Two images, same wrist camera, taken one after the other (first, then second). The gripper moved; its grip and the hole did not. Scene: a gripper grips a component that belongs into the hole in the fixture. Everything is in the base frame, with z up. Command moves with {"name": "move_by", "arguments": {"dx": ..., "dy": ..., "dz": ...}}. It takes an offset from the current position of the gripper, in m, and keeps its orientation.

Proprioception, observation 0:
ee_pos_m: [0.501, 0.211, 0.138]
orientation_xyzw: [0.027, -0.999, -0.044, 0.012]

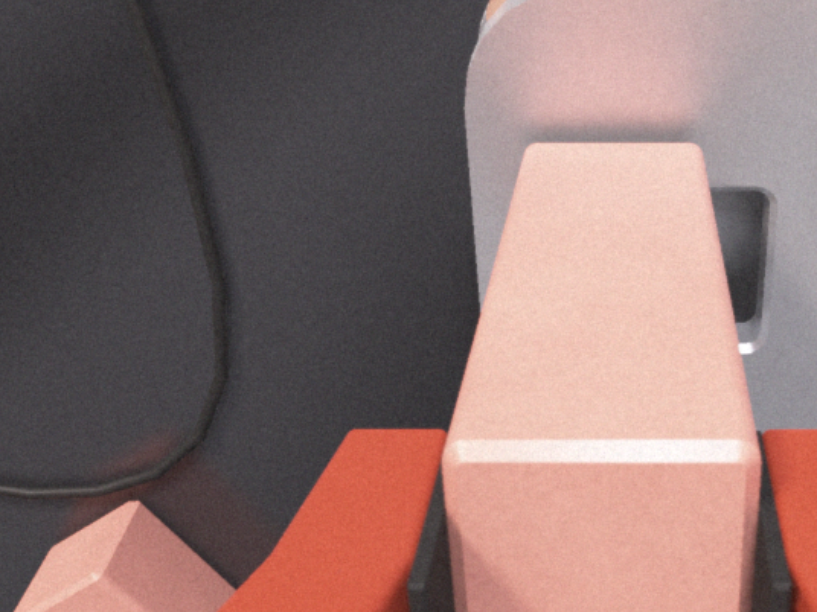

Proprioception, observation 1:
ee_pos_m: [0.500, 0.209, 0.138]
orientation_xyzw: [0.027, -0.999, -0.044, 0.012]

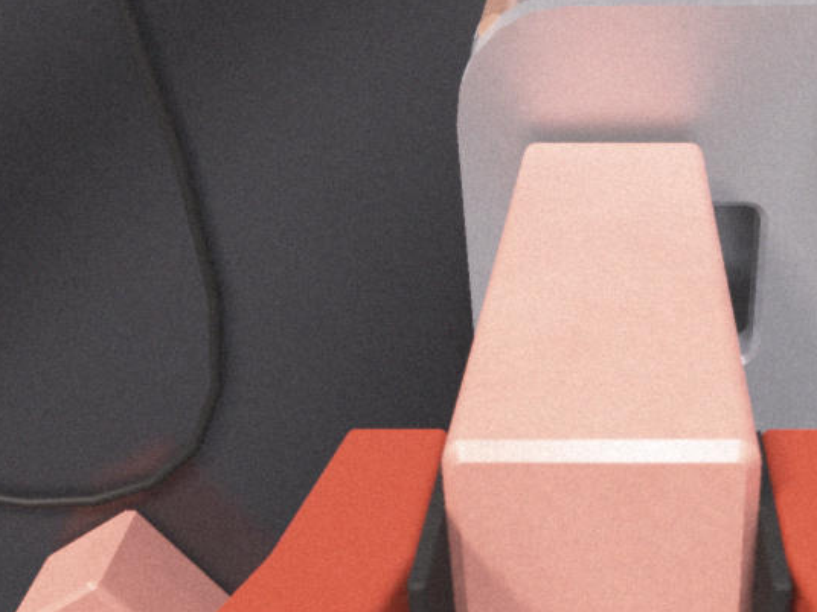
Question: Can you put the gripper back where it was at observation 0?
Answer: {"name": "move_by", "arguments": {"dx": 0.001, "dy": 0.002, "dz": 0.000}}
